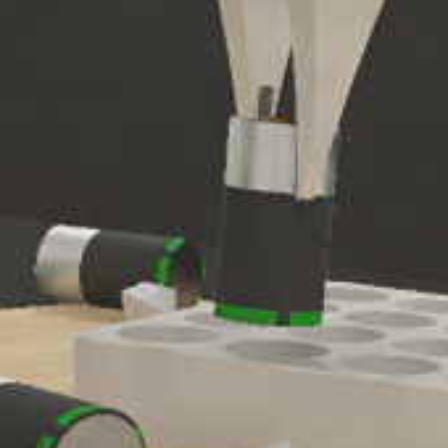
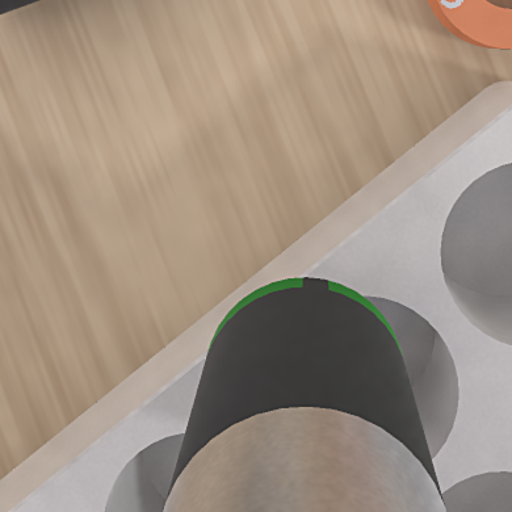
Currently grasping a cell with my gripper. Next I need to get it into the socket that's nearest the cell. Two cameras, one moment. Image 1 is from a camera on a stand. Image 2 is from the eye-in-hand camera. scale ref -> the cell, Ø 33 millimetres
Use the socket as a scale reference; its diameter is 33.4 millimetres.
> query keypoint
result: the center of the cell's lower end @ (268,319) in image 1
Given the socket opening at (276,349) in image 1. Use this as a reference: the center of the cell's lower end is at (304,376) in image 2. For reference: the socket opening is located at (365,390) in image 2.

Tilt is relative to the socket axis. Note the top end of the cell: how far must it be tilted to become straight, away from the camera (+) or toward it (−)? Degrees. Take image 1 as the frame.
-3°
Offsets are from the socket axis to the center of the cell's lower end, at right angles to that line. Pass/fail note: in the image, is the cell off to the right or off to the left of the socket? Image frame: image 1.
Off to the left
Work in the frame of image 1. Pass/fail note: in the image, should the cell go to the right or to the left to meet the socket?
To the right
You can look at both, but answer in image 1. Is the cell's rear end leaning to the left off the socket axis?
No
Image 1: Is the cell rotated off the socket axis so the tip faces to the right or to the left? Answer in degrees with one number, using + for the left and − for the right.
2
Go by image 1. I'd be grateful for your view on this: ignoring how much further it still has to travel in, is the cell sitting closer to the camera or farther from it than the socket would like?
closer
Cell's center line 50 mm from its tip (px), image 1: (282,158)
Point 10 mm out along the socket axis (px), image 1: (277,317)
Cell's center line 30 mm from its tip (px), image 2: (304,493)
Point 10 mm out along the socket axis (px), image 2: (368,418)
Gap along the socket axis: 1.1 cm
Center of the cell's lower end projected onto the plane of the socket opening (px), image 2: (306,348)
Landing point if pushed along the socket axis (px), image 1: (266,355)
